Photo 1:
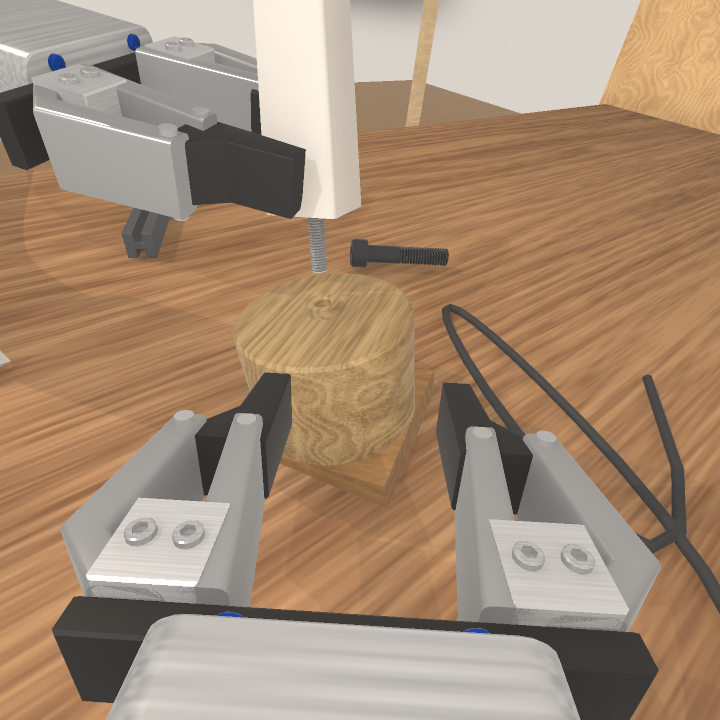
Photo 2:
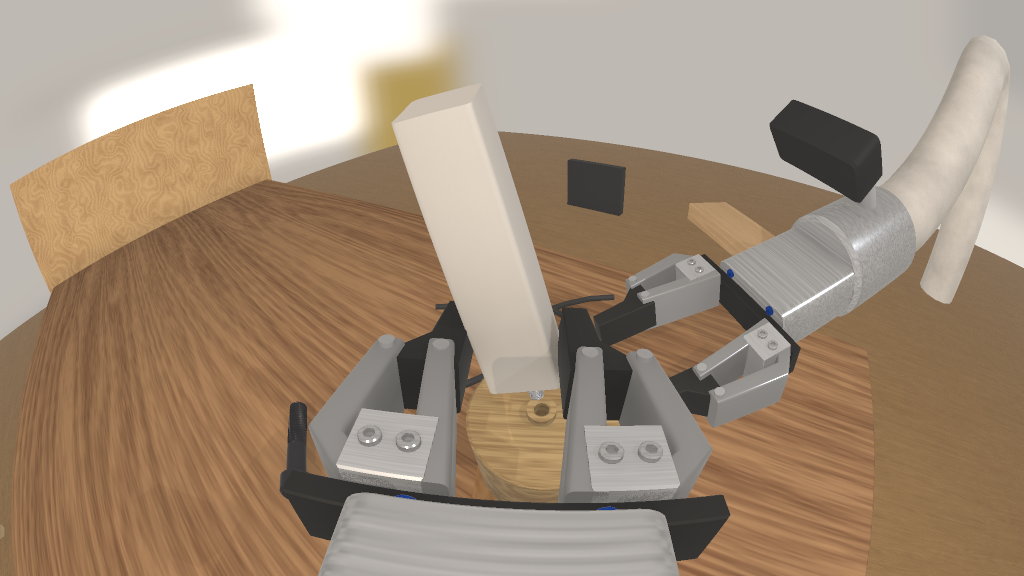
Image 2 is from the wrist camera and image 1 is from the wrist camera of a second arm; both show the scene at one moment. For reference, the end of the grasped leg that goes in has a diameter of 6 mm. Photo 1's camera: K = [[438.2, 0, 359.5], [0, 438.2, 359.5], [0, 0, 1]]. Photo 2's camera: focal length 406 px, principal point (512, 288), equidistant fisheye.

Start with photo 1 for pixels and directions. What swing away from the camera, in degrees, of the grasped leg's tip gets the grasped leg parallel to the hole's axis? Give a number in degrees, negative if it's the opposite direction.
8
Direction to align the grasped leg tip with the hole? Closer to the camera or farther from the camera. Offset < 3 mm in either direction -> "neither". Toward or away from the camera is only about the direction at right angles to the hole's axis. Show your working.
Photo 1: tip at (319, 270), hole at (322, 301)
Photo 2: tip at (537, 394), hole at (541, 408)
Let g be the gap along the axis, d the offset away from photo 1's camera, and s the offset to the right in photo 1
s ≈ 0.5 mm
In photo 1 it looks 11.2 mm out along the axis: 0.87 g + 0.49 d = 11.2
In photo 2 it looks -1.7 mm across the axis (right is positive): -0.9 d - 0.44 s = -1.7
Solving: g = 11.9 mm, d = 1.6 mm
So: neither
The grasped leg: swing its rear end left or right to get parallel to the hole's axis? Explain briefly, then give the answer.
Tip at (319, 270)
50 mm back along its center line: (309, 113)
If it were straight, that would be at (295, 116)
The difference has a component of 15.2 px right
At about 3.32 px/mm, that's 15.2 / 3.32 = 4.6 mm
Its rear end leans asin(4.6 / 50) = 5° that way, so its tip points left
So: Left
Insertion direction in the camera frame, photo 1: [0.09, 0.79, 0.61]
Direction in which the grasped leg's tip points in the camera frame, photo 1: [0.01, 0.88, 0.48]
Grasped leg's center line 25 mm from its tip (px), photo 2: (524, 356)
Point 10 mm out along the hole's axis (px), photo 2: (541, 396)
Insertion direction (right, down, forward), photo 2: [0.07, 0.73, 0.68]
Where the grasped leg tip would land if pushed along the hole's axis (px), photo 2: (537, 409)
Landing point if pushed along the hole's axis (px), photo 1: (323, 299)
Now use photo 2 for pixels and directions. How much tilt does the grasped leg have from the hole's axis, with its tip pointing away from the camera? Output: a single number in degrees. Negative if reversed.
-1
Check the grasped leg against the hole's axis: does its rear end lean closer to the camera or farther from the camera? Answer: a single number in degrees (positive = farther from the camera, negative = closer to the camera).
1
